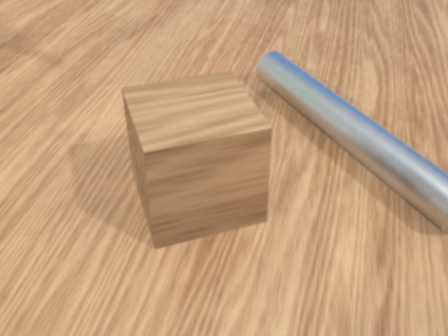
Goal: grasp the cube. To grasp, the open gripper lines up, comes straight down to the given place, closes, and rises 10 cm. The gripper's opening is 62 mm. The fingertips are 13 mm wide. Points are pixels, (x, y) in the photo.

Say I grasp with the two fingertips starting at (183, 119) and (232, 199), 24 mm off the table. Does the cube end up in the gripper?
Yes
